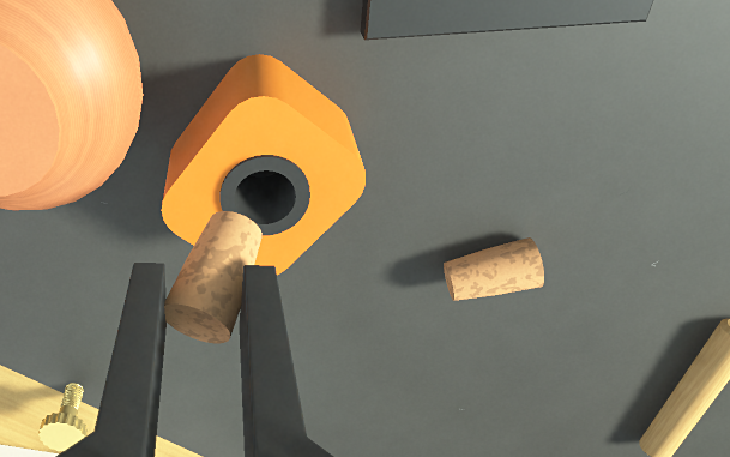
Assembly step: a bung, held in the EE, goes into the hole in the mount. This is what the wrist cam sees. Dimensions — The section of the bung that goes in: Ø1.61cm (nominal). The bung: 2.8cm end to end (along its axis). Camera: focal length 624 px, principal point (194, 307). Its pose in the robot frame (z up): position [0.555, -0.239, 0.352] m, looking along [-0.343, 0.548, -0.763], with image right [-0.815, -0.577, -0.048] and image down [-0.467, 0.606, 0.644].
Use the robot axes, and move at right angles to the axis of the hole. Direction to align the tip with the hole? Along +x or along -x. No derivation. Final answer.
-x

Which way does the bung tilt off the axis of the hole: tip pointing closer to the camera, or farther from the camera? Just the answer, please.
closer

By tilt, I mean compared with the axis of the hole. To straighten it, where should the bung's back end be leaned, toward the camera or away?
It should be leaned toward the camera.

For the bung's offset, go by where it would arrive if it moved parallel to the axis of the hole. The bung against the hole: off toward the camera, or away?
toward the camera

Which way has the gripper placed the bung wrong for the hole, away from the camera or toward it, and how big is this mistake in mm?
Toward the camera, 4 mm.

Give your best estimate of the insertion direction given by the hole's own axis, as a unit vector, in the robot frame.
[0.00, 0.00, -1.00]

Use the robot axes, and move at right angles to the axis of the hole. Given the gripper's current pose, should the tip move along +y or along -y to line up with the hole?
-y

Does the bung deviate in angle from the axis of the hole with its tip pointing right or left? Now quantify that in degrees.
right, 21 degrees
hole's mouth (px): (264, 198)
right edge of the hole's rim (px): (295, 196)
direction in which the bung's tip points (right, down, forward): [0.36, -0.84, 0.41]
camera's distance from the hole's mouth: 17.5 cm
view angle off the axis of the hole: 30 degrees
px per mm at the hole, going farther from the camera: 3.2
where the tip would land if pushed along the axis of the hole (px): (235, 185)
